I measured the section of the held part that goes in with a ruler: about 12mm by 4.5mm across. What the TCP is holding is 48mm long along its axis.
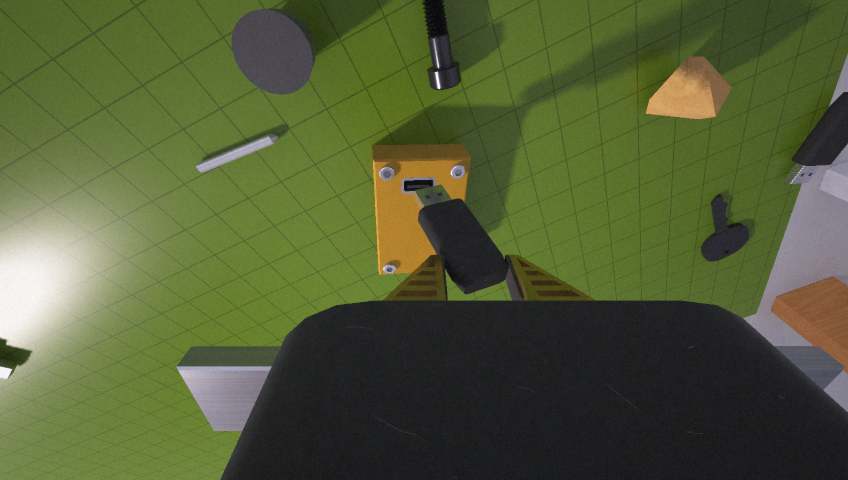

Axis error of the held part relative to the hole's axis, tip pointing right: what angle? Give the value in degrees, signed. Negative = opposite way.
-11.7
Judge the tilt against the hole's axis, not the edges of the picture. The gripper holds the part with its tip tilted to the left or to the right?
The tip is tilted to the left.
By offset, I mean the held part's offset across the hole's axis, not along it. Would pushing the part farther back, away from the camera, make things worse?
No
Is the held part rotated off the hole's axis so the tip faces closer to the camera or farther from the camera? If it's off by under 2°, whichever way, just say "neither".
closer
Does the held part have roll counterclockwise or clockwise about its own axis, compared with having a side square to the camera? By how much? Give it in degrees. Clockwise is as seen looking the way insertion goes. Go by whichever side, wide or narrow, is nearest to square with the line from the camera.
28.4° clockwise
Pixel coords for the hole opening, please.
[418, 185]
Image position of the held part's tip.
[427, 191]
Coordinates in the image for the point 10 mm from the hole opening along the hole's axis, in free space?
[421, 197]
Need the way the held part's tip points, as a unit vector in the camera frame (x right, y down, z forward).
[-0.39, -0.70, 0.60]
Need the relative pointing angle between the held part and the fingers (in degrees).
28.9
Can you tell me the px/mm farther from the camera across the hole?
2.0
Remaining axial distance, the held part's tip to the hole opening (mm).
10.1 mm
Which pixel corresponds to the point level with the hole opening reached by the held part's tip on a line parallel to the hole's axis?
[424, 179]
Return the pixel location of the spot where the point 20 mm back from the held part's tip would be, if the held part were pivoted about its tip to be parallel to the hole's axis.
[436, 218]
